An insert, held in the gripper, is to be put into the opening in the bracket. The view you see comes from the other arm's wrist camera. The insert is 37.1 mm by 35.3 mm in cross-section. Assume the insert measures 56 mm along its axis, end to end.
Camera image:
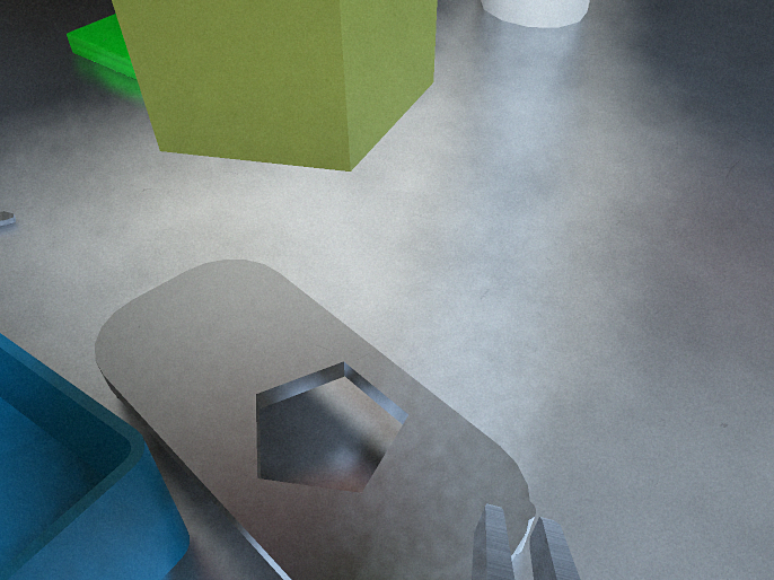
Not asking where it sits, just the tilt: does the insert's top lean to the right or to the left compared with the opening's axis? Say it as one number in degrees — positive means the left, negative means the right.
1
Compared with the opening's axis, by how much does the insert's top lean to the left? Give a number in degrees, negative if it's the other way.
1
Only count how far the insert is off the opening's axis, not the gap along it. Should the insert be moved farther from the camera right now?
Yes
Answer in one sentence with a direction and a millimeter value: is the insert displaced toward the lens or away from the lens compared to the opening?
It is displaced 5.4 mm toward the lens.
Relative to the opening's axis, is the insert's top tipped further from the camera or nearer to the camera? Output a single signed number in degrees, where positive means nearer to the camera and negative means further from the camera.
2
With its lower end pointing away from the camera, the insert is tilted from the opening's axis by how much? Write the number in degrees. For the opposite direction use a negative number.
2
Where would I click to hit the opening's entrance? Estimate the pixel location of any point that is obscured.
[326, 425]
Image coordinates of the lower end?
[289, 91]
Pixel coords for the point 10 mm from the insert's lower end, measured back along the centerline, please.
[279, 16]
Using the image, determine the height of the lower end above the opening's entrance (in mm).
86.4
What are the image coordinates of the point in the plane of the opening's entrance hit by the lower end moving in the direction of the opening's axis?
[328, 444]
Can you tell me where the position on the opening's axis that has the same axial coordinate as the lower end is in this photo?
[287, 72]
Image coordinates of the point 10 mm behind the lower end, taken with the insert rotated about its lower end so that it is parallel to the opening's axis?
[281, 14]
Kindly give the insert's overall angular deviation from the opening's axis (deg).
2
